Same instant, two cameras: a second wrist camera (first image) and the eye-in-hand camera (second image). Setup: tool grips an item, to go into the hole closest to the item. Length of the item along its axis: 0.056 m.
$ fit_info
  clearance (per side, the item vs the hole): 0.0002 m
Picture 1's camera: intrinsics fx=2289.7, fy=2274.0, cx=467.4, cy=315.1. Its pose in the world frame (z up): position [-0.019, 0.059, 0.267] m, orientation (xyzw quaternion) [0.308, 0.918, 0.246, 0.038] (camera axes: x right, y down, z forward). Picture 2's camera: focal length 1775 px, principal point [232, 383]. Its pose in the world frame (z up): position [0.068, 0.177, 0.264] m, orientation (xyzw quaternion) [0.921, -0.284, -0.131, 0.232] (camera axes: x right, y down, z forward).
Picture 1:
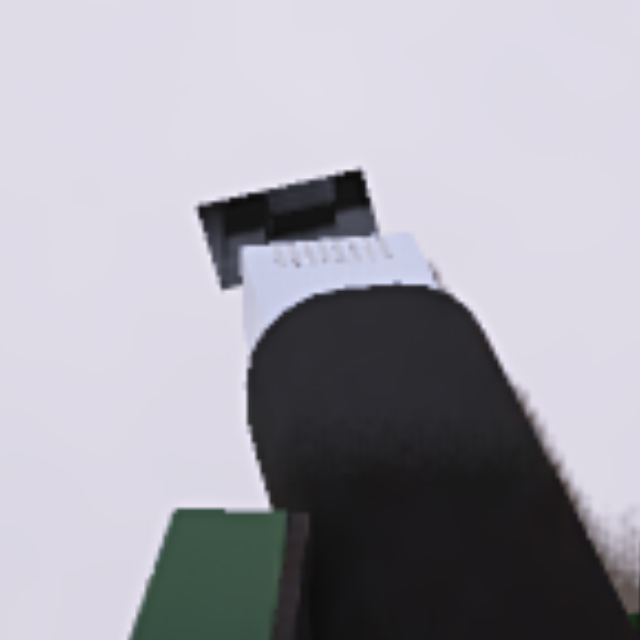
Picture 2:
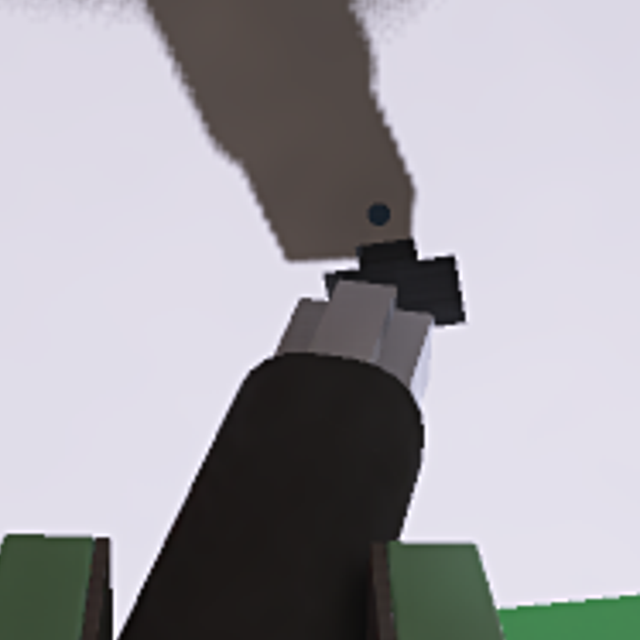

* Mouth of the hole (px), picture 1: [291, 230]
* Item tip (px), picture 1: [326, 281]
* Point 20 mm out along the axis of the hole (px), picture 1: [295, 369]
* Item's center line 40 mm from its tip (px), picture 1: [455, 608]
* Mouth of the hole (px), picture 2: [394, 298]
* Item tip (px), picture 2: [365, 337]
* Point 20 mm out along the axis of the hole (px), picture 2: [386, 412]
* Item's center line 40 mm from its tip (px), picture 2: [254, 624]
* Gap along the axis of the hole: 7.9 mm
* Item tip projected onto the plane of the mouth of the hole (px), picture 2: [369, 295]
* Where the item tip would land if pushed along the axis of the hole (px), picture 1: [323, 230]

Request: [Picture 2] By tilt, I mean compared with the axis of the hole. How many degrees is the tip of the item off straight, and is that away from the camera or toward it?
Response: 2°, toward the camera

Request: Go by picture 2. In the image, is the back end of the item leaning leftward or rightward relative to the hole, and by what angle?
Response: Leftward, 8°

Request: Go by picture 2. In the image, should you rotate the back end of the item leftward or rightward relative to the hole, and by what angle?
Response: Rightward, 8°

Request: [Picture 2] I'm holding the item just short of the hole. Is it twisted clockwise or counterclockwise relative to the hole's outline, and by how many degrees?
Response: Clockwise, 13 degrees.

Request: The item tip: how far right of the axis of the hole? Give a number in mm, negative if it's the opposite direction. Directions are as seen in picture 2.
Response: -2.3

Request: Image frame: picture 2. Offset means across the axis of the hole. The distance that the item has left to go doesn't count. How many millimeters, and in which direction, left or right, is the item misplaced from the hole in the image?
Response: 2.3 mm, left

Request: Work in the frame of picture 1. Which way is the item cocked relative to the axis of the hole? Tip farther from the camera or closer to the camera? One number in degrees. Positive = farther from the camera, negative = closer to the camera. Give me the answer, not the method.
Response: 1

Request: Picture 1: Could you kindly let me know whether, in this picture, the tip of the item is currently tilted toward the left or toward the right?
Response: The tip is tilted toward the left.

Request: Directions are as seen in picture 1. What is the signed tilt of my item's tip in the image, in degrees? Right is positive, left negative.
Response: -8°
